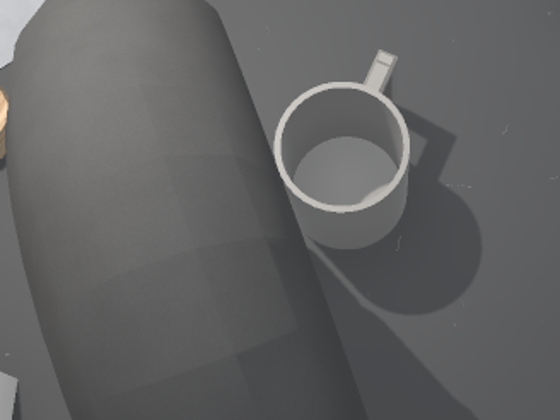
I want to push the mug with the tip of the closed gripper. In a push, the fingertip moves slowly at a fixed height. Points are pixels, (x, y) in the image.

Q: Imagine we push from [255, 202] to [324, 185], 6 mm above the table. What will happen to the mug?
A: It slides along with almost no turn.
